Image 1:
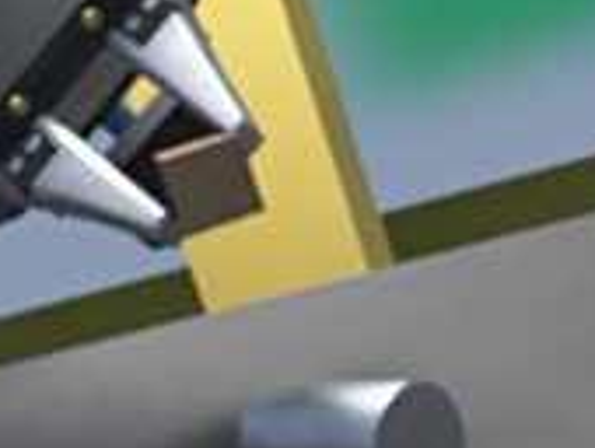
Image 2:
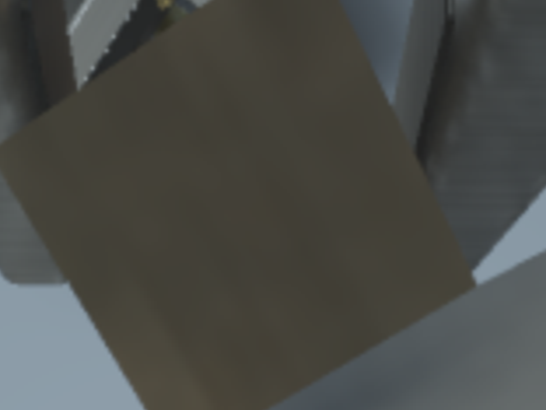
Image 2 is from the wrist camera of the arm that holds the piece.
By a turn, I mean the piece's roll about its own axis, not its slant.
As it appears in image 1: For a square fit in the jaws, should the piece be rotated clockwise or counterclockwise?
counterclockwise

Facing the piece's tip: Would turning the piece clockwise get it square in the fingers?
no

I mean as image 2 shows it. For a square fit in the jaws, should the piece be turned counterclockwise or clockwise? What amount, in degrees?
clockwise, 32 deg

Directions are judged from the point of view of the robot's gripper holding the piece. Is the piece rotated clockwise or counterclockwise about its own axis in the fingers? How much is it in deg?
counterclockwise, 32 deg
